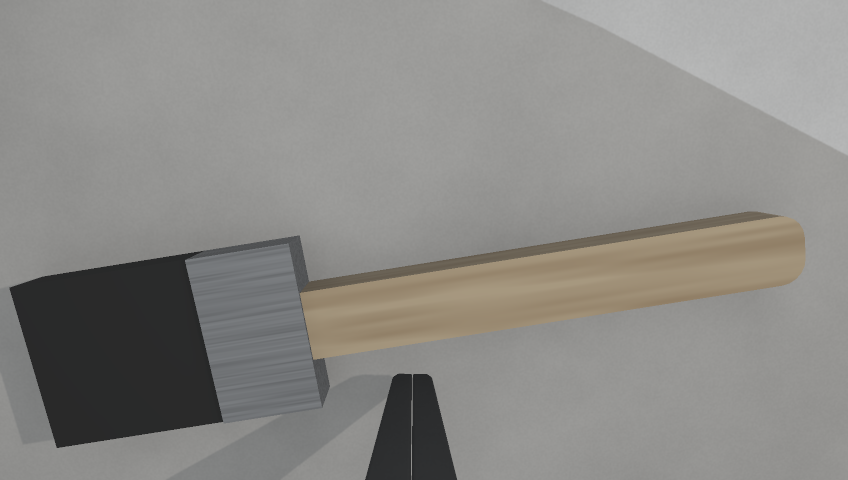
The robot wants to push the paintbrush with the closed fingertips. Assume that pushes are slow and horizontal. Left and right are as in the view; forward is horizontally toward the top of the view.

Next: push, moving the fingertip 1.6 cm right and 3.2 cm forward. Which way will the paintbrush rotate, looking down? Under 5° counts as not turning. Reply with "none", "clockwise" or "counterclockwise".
counterclockwise

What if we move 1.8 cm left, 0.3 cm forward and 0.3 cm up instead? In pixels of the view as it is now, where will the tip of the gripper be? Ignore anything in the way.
(344, 372)

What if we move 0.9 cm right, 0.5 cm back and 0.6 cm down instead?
(444, 385)

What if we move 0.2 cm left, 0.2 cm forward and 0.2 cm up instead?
(404, 375)

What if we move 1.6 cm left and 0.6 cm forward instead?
(351, 357)

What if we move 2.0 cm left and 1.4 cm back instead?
(341, 427)
